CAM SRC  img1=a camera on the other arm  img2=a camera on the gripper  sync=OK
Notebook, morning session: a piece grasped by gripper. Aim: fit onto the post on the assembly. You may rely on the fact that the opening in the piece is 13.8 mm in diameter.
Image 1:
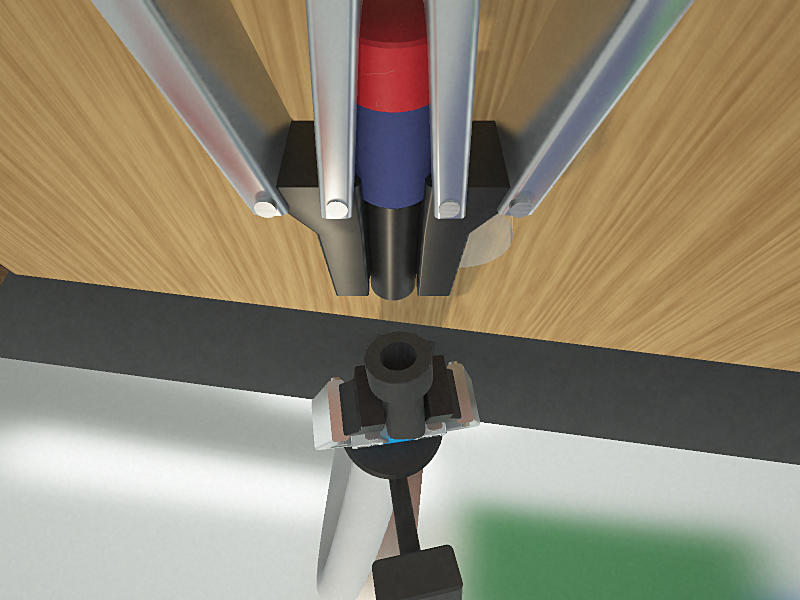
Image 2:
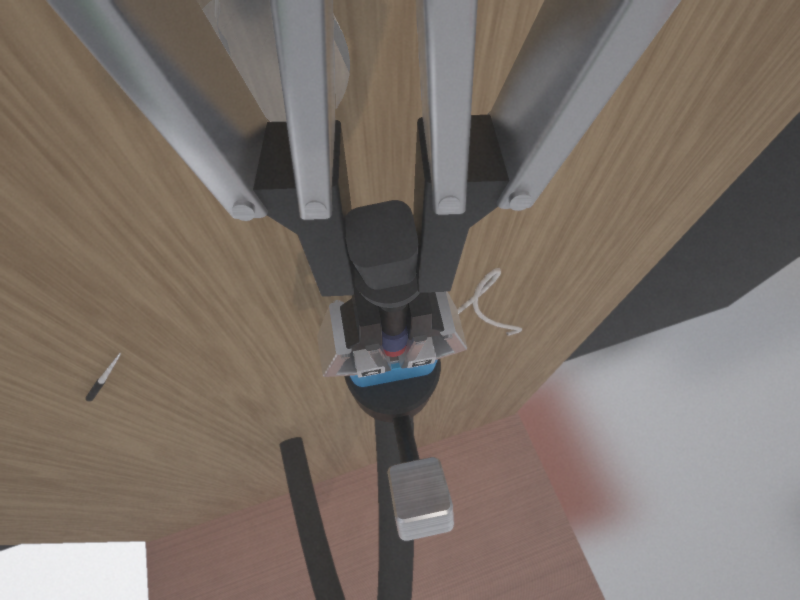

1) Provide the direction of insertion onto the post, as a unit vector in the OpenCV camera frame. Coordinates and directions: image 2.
[0.00, 0.34, 0.94]
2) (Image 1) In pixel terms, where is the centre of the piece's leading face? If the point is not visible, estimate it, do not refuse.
(398, 355)
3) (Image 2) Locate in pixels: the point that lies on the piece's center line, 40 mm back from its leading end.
(382, 240)
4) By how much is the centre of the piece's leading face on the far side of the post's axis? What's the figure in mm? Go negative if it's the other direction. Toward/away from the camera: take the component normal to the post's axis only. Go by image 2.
-5.0
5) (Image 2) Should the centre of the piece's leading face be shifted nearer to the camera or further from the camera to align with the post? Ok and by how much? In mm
Further, 5.0 mm
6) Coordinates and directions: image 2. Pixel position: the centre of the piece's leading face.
(390, 271)
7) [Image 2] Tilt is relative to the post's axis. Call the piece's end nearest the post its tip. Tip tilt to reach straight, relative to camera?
13.1° toward the camera.
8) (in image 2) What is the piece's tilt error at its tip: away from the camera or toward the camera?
The tip is off by 13.1° away from the camera.
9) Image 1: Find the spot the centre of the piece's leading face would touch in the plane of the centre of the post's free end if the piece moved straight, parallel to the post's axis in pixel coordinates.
(399, 298)
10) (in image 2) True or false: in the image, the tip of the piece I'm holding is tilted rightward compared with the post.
True
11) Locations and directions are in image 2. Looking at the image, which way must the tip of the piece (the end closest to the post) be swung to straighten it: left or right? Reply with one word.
left
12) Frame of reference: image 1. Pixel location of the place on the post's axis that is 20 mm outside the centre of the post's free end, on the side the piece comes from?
(393, 320)
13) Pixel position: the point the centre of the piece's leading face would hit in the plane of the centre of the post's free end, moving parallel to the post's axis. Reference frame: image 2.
(390, 307)
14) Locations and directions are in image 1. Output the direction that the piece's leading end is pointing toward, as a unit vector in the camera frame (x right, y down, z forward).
[-0.09, -0.73, -0.68]
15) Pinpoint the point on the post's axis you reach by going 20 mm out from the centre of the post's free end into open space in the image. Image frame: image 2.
(392, 277)
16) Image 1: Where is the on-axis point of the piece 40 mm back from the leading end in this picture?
(405, 415)
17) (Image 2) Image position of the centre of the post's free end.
(392, 296)
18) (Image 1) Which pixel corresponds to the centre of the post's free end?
(393, 285)
